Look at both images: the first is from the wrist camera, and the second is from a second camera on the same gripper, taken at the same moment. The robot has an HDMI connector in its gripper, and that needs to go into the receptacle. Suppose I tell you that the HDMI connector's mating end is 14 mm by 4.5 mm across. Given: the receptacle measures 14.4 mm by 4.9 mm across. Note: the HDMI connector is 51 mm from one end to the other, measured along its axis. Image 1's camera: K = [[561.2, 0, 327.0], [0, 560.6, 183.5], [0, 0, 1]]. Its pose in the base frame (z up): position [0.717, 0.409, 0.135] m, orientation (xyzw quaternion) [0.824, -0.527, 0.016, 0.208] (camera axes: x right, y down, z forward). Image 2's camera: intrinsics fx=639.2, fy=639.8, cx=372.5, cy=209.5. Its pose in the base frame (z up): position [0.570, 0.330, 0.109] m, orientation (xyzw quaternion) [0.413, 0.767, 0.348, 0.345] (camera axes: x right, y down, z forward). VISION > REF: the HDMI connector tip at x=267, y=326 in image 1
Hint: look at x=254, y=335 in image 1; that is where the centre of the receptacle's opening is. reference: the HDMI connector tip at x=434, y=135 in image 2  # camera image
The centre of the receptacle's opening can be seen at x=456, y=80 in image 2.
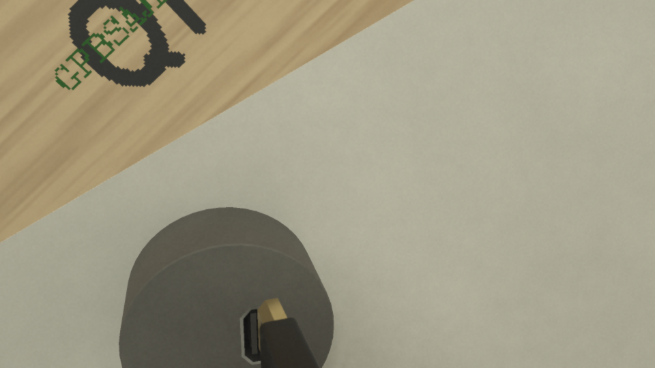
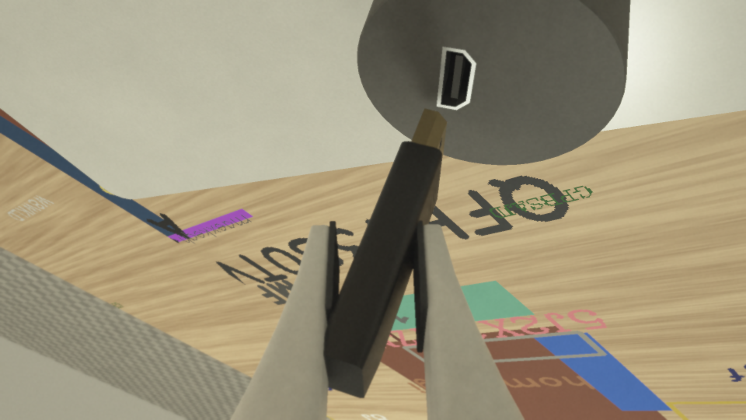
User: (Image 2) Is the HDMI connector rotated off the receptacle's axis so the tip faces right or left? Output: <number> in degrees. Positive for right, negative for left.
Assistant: 5
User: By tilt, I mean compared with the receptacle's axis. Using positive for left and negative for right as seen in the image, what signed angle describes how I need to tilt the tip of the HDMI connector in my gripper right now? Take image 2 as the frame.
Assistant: 5°
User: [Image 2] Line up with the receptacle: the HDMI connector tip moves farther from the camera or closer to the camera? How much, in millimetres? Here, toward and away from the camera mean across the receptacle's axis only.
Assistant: closer, 7.5 mm
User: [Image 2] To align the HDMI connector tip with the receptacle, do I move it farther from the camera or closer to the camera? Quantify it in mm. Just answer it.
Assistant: closer, 7.5 mm
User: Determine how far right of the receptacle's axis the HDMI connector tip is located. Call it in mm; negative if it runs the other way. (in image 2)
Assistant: -1.6
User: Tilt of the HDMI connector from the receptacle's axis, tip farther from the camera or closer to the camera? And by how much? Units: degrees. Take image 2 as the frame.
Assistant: farther, 1°
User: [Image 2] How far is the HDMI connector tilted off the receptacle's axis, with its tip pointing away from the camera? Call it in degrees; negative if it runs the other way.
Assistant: 1
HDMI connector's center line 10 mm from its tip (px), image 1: x=279, y=354
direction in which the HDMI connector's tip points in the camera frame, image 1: [-0.33, -0.34, 0.88]
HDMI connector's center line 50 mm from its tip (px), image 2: x=343, y=374
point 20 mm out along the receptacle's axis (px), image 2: x=435, y=163
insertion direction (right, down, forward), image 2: [0.24, -0.82, 0.52]
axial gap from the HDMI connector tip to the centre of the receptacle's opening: 7.9 mm
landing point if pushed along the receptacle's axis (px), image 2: x=441, y=105
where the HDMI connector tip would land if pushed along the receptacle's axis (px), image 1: x=262, y=307
